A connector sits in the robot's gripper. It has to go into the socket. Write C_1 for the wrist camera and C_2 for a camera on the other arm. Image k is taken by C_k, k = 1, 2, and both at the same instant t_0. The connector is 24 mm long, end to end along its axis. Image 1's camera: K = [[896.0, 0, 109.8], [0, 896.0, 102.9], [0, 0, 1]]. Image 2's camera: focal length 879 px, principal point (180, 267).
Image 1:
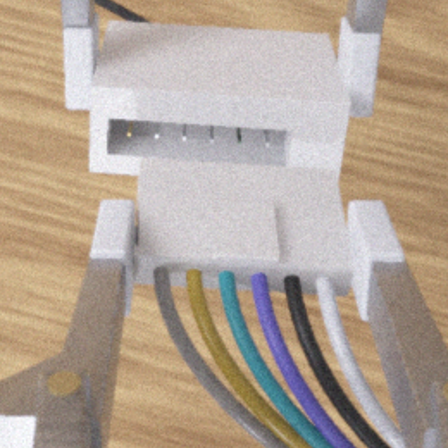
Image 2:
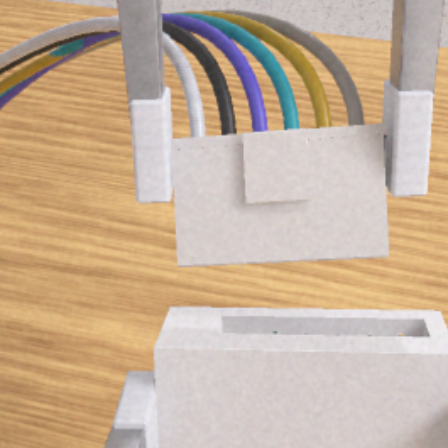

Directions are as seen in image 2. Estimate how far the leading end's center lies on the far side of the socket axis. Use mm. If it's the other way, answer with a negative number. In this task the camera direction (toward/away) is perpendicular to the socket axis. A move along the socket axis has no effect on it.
0.2

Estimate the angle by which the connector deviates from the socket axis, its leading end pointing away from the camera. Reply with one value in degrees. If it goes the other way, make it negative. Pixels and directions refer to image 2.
-18

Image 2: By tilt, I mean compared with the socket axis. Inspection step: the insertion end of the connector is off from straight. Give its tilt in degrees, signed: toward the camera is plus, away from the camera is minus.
18°

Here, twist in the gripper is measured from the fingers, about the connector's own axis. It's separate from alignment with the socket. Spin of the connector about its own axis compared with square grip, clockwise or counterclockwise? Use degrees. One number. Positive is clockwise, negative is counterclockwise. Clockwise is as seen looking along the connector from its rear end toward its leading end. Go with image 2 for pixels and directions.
7

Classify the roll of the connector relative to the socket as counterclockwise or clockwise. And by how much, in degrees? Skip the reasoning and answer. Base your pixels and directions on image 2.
2° clockwise

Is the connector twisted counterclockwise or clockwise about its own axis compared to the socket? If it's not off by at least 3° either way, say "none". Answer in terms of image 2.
none
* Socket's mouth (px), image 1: (197, 142)
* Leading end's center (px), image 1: (234, 176)
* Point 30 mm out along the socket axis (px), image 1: (197, 219)
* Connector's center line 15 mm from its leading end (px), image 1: (239, 235)
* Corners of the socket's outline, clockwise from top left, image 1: (107, 118), (292, 130), (287, 167), (106, 154)
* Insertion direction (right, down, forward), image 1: [0.09, -0.44, 0.89]
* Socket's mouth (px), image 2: (321, 326)
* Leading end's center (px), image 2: (282, 262)
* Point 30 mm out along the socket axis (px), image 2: (324, 173)
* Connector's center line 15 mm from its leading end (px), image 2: (278, 183)
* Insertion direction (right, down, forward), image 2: [0.03, 0.95, 0.31]
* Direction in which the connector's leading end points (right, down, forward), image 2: [0.05, 1.00, 0.01]
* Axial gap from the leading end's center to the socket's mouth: 12.8 mm
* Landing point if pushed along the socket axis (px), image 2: (282, 324)
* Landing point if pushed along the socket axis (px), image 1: (233, 146)
